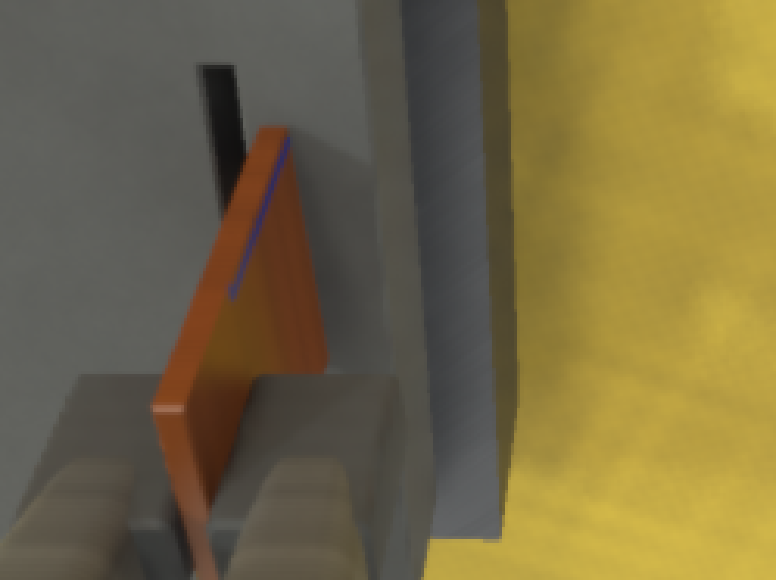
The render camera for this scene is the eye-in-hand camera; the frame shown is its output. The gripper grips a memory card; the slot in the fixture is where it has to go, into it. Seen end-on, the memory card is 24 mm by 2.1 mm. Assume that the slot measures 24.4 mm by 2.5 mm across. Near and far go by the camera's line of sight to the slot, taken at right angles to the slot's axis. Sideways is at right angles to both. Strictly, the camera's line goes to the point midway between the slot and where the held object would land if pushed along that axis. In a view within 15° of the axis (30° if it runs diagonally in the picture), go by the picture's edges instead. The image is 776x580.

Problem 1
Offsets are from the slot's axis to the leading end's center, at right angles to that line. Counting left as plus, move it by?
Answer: 6 mm

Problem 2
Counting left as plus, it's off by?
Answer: -6 mm

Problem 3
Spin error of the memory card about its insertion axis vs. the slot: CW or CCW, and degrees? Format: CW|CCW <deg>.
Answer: CCW 2.6

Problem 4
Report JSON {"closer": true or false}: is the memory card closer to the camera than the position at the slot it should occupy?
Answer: {"closer": false}
